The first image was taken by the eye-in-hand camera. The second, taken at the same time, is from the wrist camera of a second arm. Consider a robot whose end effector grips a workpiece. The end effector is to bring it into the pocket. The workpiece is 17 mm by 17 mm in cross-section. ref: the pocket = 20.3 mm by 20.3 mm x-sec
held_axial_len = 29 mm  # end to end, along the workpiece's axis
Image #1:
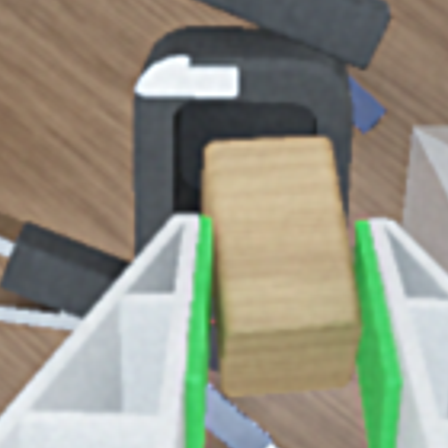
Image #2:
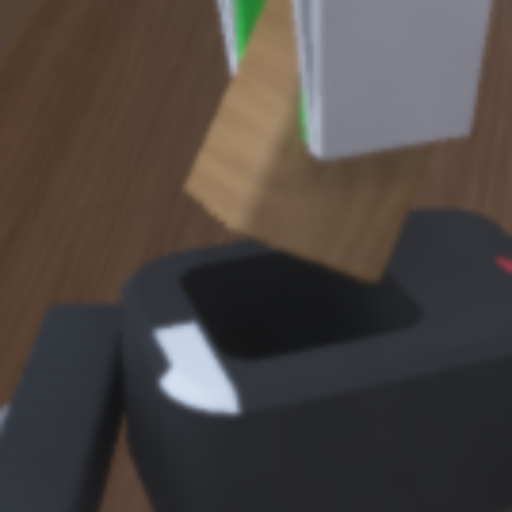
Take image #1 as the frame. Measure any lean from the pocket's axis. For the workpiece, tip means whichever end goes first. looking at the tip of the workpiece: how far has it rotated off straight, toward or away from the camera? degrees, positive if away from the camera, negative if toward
-29°
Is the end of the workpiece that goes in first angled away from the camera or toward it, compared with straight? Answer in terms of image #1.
toward
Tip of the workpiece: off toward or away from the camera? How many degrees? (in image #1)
Toward, 29°
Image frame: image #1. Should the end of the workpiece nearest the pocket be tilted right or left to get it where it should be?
right
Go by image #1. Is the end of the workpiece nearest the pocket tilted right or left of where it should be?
left
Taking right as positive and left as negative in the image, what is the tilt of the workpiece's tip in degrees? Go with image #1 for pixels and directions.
-9°
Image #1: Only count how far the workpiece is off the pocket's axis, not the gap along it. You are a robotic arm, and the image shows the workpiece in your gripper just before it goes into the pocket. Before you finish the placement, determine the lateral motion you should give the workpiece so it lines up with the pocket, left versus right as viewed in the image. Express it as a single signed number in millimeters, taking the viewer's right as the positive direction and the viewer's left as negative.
-3.0 mm
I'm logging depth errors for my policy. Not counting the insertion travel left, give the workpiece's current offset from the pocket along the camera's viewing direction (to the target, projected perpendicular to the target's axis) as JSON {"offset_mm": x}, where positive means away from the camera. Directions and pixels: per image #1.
{"offset_mm": -1.1}
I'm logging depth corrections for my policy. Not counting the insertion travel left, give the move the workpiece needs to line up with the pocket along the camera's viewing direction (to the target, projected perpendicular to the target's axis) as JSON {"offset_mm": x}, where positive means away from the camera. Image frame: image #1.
{"offset_mm": 1.1}
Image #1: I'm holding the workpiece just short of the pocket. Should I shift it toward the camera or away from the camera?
I should shift it away from the camera.
